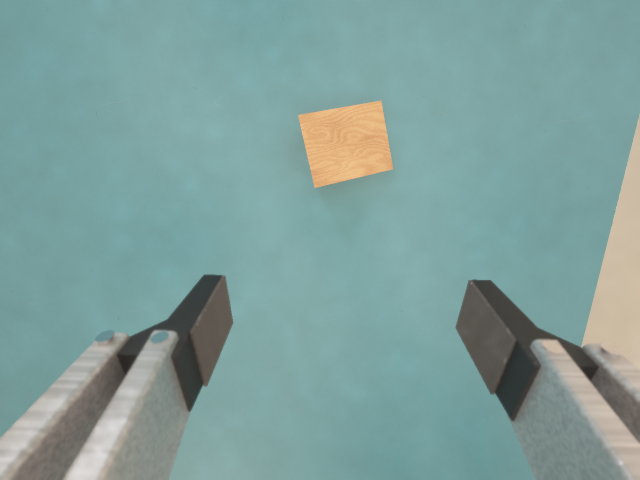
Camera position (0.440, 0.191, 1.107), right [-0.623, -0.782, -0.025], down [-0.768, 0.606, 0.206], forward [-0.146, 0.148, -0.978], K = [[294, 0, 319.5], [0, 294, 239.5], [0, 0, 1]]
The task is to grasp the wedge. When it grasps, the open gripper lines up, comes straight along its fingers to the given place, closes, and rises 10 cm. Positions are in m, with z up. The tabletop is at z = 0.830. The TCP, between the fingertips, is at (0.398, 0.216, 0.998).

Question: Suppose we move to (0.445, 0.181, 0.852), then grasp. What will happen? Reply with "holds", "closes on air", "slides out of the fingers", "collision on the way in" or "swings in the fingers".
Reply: slides out of the fingers

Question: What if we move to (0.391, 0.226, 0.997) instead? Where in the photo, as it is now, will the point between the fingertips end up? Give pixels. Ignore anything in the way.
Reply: (334, 325)

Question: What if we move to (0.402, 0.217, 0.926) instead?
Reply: (332, 251)
